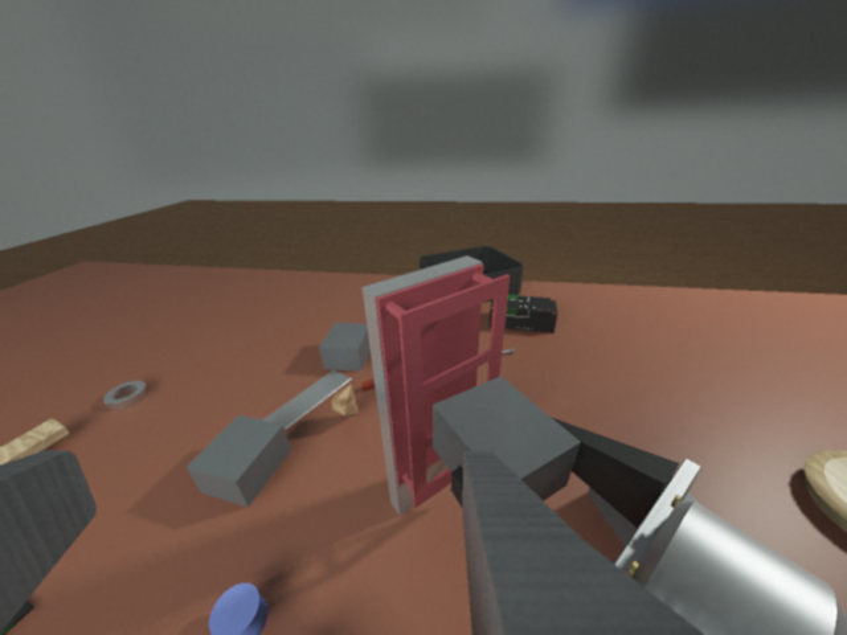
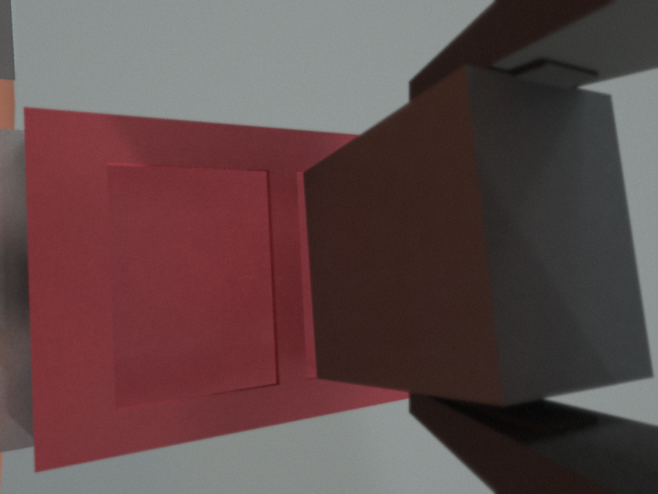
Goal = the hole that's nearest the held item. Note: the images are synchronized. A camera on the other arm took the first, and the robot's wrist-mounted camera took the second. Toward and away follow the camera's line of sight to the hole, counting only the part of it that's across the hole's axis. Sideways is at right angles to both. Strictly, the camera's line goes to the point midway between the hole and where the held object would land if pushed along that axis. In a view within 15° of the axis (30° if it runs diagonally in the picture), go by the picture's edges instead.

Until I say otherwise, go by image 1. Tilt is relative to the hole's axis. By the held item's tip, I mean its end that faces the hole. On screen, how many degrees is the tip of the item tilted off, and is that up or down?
5°, up

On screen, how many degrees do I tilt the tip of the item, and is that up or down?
5°, down

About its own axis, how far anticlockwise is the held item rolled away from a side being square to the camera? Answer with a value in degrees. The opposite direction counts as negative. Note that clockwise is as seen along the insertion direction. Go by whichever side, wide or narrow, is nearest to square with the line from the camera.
-33

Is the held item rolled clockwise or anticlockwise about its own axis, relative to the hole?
clockwise

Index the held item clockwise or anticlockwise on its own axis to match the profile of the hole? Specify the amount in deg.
anticlockwise, 2°

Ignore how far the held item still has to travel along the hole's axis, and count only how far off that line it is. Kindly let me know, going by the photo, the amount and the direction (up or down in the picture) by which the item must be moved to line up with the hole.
Up, 1.6 mm

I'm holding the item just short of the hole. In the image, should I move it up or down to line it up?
up

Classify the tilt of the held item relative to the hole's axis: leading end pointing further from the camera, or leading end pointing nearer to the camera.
further

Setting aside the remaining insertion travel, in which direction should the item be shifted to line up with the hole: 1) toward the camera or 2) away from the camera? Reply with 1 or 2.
1

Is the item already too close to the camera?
No
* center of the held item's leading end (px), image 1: (467, 410)
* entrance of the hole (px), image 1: (458, 400)
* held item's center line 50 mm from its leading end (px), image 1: (535, 483)
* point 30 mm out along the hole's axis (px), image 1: (498, 434)
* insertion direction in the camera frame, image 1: [-0.58, -0.39, 0.71]
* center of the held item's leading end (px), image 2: (370, 271)
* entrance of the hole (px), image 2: (364, 271)
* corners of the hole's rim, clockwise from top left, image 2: (296, 171), (415, 176), (425, 361), (306, 380)
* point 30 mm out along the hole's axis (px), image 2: (447, 268)
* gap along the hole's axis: 6.9 mm
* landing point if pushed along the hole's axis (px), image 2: (354, 271)
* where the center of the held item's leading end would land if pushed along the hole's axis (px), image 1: (458, 403)

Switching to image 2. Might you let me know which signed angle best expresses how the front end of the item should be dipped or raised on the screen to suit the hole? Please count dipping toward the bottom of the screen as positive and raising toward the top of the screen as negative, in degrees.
-6°

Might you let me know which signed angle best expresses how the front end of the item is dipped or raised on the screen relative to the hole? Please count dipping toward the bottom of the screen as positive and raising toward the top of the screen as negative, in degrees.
+6°

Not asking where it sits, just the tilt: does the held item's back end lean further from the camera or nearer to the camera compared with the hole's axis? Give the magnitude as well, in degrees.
0°
